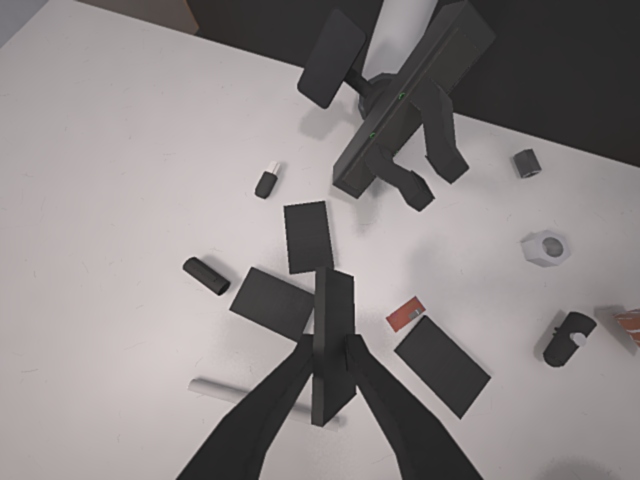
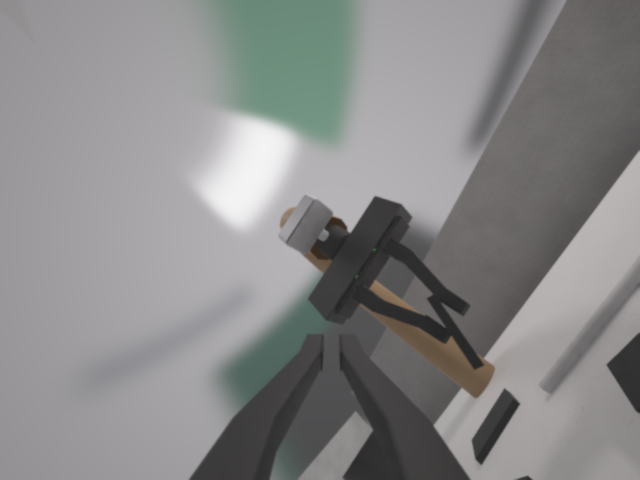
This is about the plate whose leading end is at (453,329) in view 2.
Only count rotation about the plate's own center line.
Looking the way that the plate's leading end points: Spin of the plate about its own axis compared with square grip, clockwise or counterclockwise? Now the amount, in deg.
Counterclockwise, 26°

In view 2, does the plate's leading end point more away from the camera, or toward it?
Toward

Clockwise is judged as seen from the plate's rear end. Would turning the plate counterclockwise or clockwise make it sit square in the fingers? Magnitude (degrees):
Clockwise, 26°
